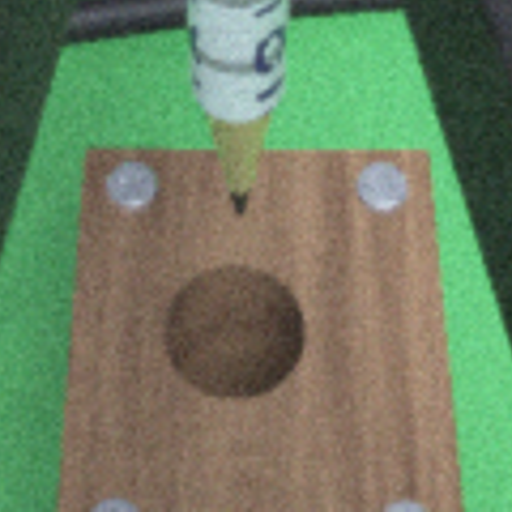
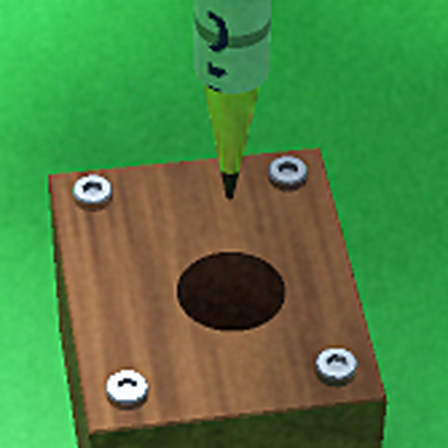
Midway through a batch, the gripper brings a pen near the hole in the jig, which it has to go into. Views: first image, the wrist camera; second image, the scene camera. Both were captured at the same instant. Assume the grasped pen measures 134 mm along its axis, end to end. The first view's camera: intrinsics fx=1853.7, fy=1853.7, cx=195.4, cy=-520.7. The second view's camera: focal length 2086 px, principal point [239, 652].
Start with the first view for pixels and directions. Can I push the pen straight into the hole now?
Yes. It's lined up and straight, so slide it straight in.
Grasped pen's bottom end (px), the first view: [240, 212]
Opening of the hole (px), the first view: [234, 330]
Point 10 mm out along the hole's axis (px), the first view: [233, 272]
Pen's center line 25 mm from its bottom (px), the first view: [237, 42]
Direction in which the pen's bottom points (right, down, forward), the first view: [0.02, 0.82, 0.57]
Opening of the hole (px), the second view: [231, 291]
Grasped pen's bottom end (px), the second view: [229, 197]
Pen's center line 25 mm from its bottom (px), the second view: [232, 31]
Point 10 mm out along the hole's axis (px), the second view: [232, 234]
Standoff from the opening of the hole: 17.7 mm
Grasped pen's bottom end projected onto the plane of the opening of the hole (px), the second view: [227, 299]
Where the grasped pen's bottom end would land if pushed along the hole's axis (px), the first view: [241, 317]
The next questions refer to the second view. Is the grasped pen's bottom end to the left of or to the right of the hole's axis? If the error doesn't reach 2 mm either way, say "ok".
ok
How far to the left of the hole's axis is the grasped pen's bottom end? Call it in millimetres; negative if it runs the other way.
0.4
